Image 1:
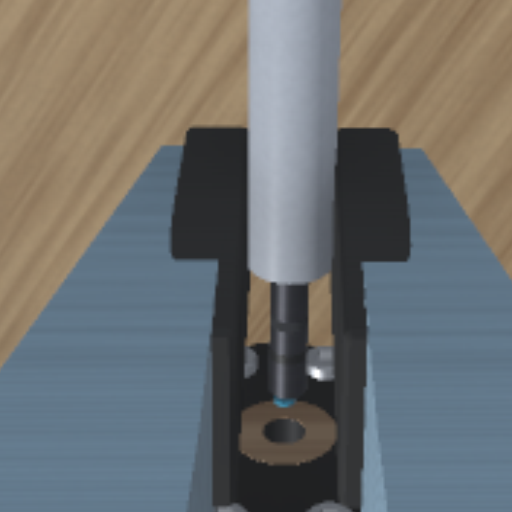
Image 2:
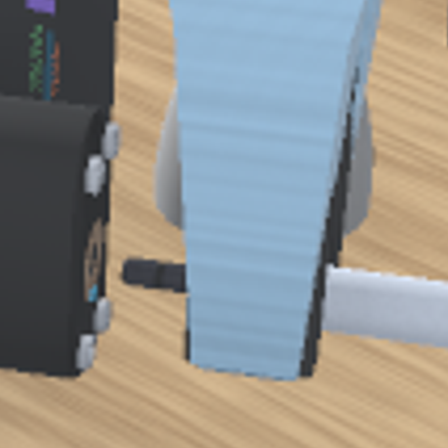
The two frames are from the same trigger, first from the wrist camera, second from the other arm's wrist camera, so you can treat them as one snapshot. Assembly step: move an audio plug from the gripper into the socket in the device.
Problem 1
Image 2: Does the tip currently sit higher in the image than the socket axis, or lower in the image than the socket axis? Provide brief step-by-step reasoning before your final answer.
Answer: Tip at (123,270), socket at (93,259)
Gap along the axis ≈ 3.9 mm
Pushed straight in, it lands at (92,265)
Its miss has a component of 6.0 px down in the image
Scale that way ≈ 8.22 px/mm
Offset = 6.0 / 8.22 = 0.7 mm
=> lower
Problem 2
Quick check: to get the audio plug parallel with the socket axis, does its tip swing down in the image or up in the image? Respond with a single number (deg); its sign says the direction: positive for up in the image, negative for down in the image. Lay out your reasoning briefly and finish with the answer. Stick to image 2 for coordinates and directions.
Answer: Tip at (123,270)
30 mm back along its center line: (371,304)
If it were straight, that would be at (372,305)
The difference has a component of 0.6 px up in the image
At about 8.42 px/mm, that's 0.6 / 8.42 = 0.1 mm
Its rear end leans asin(0.1 / 30) = 0° that way
=> 0
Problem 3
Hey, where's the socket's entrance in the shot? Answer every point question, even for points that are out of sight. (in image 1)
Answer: (284,431)
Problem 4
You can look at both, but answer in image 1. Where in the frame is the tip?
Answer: (287,392)
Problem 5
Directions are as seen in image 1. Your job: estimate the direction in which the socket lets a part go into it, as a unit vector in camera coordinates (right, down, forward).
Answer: [-0.02, 0.93, 0.36]
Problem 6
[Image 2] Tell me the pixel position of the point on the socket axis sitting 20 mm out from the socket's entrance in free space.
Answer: (256,283)
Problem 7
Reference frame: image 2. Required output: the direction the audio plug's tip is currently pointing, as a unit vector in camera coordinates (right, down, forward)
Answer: [-0.96, -0.16, 0.25]
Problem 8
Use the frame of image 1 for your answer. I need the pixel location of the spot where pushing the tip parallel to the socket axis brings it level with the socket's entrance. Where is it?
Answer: (287,427)
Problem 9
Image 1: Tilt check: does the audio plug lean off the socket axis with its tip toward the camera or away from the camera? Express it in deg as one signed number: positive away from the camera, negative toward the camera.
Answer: 0
